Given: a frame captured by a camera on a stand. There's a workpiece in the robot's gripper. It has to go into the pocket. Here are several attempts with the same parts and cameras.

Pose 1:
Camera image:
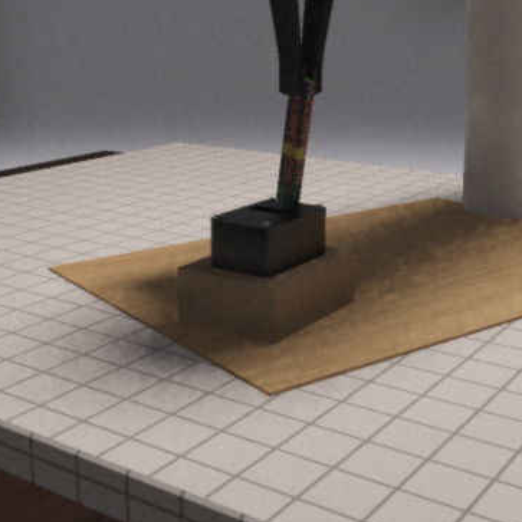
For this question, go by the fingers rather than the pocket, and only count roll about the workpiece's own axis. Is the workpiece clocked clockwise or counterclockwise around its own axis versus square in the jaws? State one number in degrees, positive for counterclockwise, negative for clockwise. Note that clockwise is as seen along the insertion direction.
0

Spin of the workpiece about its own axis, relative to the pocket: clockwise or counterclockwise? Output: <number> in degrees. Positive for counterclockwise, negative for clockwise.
-20
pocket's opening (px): (267, 209)
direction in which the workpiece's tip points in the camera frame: [-0.11, 0.94, 0.32]

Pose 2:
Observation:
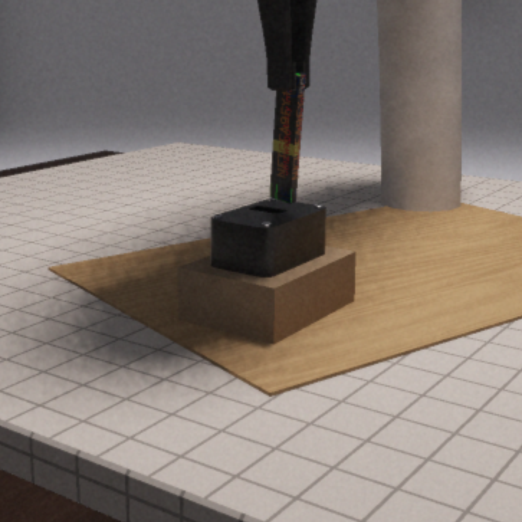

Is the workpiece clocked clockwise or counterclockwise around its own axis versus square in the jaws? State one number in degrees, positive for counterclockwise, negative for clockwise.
0

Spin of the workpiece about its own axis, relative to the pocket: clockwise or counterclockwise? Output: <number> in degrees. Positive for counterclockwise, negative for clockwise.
-6
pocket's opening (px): (267, 209)
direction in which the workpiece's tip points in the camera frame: [-0.05, 0.94, 0.33]

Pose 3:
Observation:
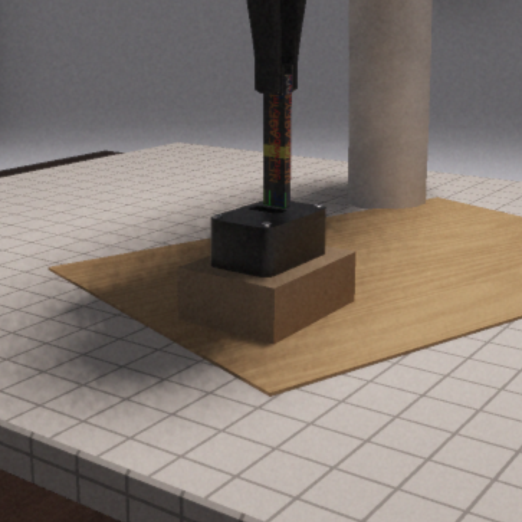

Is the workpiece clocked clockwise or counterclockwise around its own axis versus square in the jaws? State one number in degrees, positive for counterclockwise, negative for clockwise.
-4

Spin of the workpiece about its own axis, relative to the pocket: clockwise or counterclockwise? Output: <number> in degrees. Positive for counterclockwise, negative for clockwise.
-6
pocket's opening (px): (267, 209)
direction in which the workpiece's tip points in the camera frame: [0.00, 0.97, 0.22]

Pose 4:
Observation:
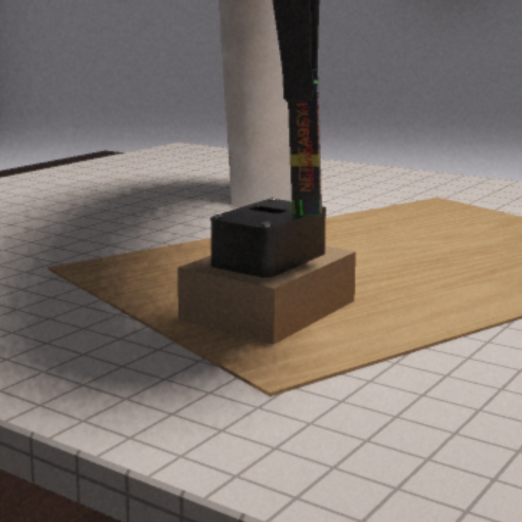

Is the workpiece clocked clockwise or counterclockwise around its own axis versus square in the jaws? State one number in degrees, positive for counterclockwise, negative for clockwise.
0

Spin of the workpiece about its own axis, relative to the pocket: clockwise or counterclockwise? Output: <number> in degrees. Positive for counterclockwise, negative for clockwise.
21
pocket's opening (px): (267, 209)
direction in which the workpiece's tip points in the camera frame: [0.05, 0.96, 0.29]

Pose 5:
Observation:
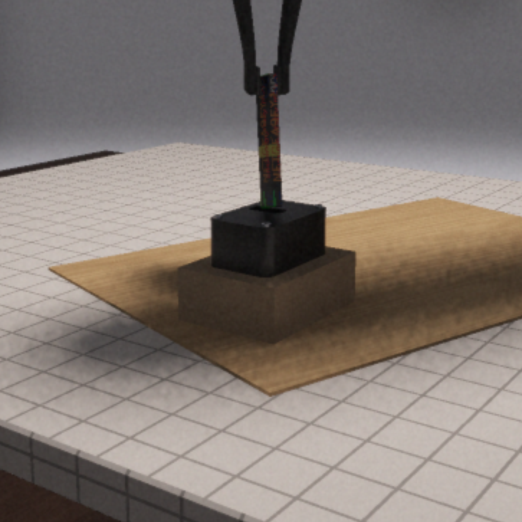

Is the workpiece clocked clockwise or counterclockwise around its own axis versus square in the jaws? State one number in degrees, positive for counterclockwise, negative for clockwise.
19

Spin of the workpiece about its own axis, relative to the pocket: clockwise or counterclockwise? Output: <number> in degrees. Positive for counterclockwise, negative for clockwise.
-27
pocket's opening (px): (267, 209)
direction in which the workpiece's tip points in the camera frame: [0.04, 1.00, 0.00]
